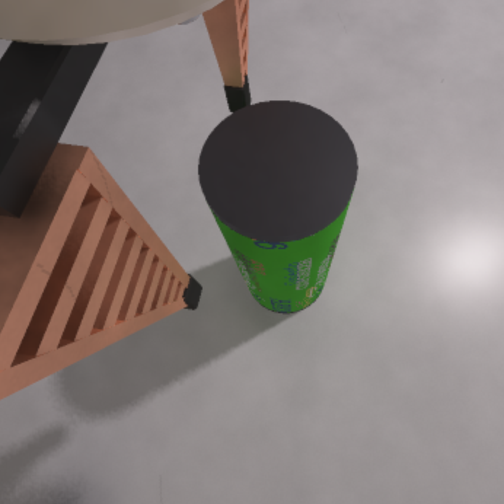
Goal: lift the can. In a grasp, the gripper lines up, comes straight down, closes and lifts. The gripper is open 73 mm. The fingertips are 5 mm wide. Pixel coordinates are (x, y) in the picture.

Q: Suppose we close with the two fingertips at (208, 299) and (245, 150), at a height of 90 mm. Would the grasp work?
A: No.
